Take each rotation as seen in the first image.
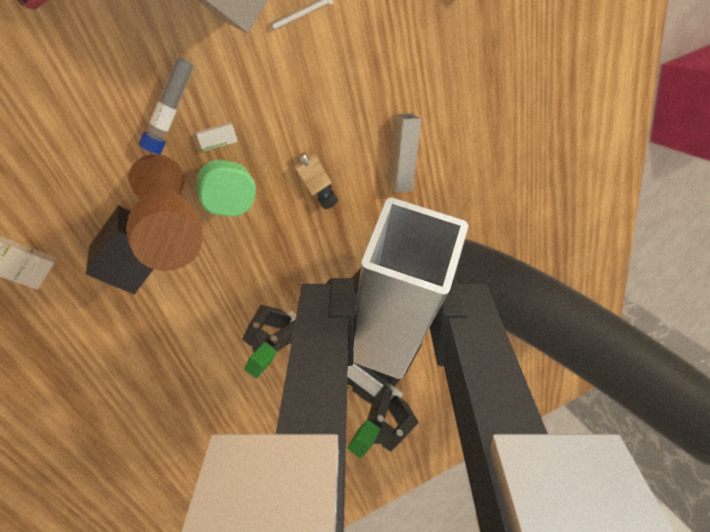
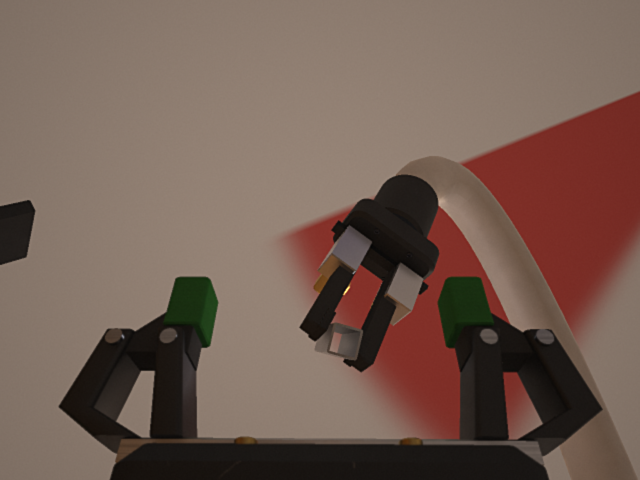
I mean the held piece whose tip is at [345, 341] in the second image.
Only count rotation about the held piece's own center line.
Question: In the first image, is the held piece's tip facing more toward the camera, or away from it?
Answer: Away
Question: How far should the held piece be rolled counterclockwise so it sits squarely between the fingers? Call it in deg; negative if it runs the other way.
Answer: 19.5
